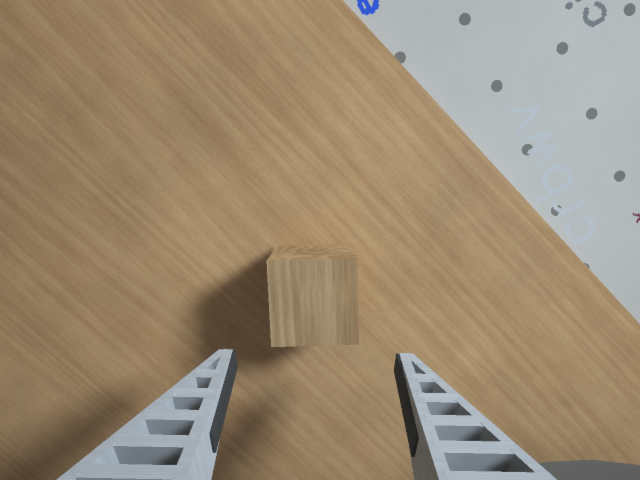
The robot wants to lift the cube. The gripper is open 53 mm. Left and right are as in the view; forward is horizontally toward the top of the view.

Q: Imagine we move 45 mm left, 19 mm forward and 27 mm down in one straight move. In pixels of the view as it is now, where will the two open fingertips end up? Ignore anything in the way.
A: (137, 283) and (270, 286)

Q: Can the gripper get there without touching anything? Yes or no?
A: No
